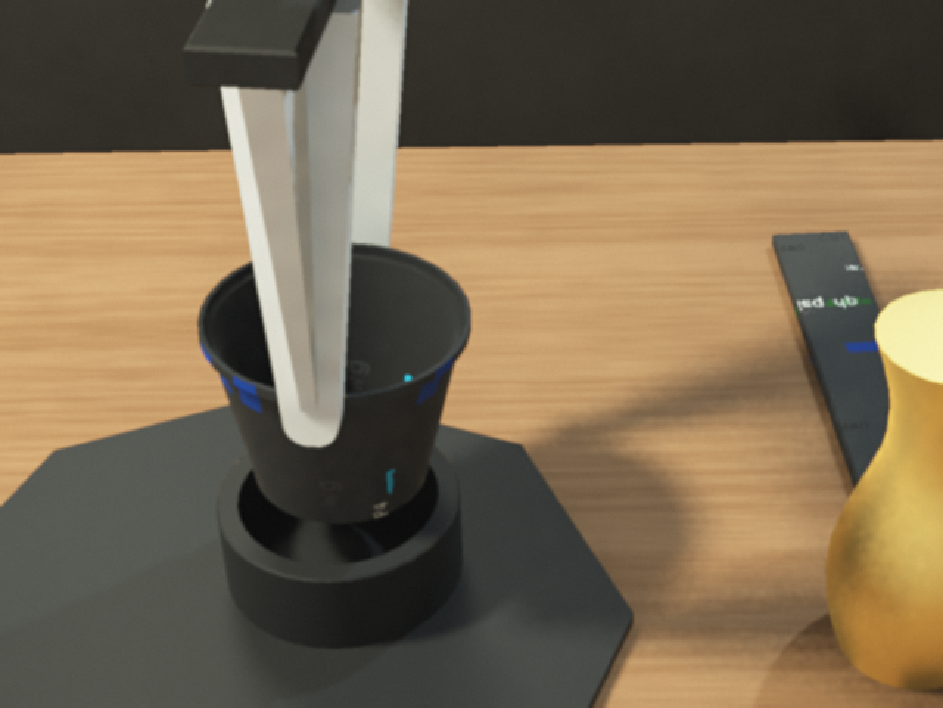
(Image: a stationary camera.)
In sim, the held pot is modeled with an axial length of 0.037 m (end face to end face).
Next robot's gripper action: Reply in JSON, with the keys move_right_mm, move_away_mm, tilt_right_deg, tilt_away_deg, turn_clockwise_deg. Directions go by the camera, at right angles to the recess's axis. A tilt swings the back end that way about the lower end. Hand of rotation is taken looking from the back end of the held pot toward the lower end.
{"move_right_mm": -1.4, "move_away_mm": -5.3, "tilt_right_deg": -2, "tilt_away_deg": -1, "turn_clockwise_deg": 0}
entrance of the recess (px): [338, 494]
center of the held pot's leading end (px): [342, 466]
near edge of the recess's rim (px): [345, 564]
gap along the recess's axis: 2.8 mm
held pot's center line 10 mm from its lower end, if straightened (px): [338, 427]
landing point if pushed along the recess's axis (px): [343, 476]
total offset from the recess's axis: 5.5 mm
